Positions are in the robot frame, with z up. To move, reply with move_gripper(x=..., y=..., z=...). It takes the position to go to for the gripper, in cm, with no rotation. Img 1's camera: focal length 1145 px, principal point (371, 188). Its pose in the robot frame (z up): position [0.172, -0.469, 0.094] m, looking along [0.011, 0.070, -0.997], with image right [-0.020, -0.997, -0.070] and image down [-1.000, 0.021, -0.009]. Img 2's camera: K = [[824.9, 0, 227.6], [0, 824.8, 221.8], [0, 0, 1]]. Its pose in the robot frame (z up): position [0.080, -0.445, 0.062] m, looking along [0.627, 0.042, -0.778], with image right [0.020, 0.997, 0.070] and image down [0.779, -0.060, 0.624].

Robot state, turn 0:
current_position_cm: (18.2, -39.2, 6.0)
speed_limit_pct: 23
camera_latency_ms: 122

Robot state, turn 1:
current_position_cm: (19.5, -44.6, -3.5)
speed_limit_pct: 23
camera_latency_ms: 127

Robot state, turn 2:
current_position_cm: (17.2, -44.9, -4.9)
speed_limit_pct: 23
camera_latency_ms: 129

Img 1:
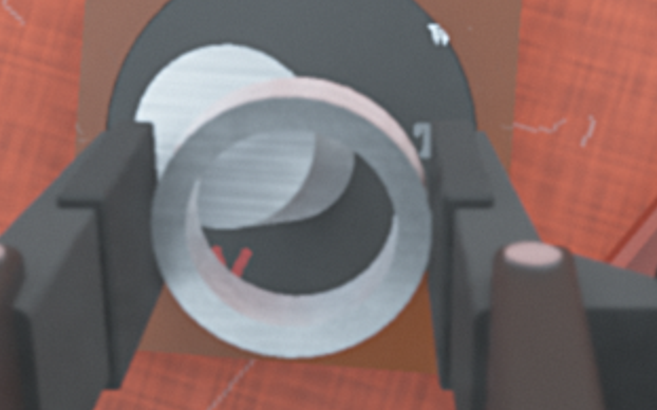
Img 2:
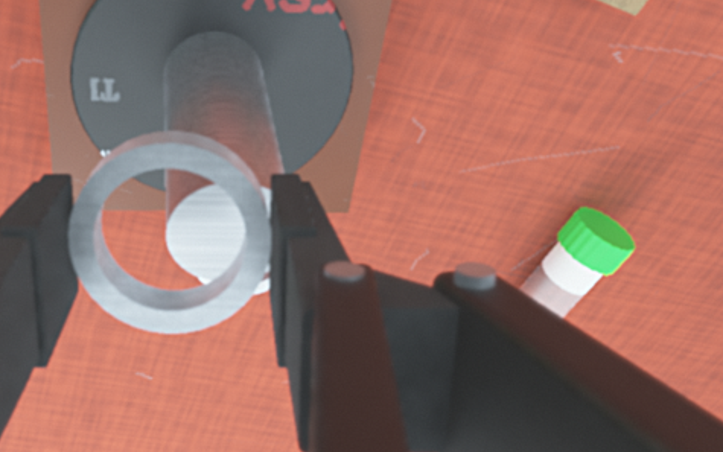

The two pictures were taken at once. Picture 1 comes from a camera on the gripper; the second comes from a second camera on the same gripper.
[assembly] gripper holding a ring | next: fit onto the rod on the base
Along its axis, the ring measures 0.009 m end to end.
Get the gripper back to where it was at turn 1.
move_gripper(x=19.5, y=-44.6, z=-3.5)

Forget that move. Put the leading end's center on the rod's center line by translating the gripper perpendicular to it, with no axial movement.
move_gripper(x=18.1, y=-43.8, z=-4.9)
